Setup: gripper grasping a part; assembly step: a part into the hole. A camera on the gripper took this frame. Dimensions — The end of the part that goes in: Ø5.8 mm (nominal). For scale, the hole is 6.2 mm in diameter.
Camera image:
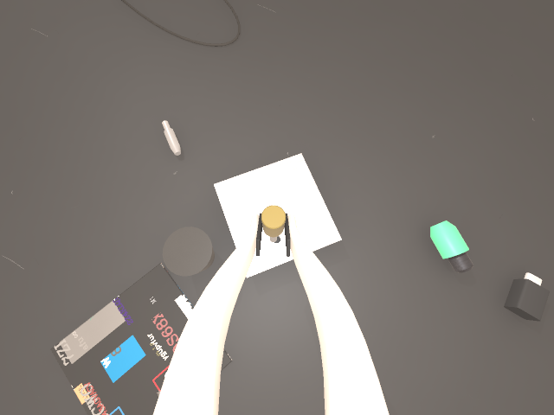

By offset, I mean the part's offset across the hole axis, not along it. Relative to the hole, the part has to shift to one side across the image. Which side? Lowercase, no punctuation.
right
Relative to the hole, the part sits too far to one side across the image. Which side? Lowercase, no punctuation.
left
